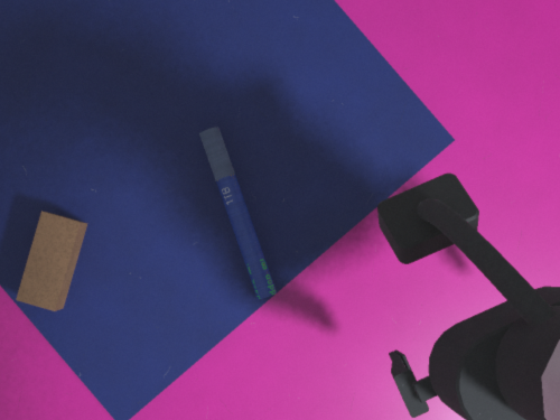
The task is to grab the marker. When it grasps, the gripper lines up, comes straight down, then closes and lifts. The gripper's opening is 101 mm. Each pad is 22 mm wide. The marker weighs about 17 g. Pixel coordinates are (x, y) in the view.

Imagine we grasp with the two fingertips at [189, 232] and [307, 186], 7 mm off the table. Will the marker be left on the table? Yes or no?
No
